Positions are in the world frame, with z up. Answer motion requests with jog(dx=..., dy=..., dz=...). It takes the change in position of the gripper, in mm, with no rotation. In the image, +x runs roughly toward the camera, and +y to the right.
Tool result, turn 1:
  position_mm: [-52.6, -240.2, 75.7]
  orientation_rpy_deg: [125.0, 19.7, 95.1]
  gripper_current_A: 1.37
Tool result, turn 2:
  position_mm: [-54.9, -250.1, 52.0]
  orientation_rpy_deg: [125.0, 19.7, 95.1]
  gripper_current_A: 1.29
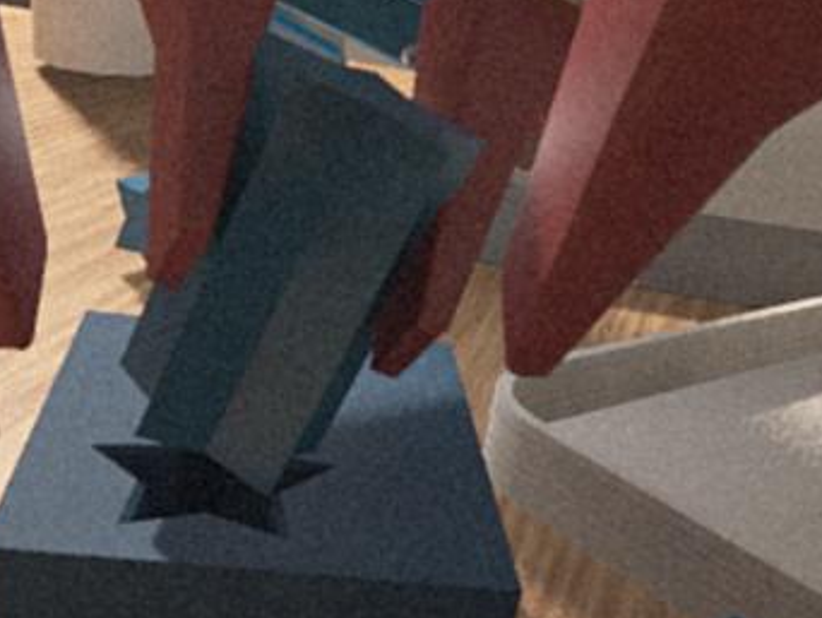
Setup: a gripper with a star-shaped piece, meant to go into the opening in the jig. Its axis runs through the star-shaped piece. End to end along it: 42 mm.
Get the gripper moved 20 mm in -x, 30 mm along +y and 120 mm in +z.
jog(dx=-20.0, dy=30.0, dz=120.0)
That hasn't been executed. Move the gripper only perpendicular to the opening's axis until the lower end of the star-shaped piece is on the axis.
jog(dx=3.9, dy=0.2, dz=0.0)
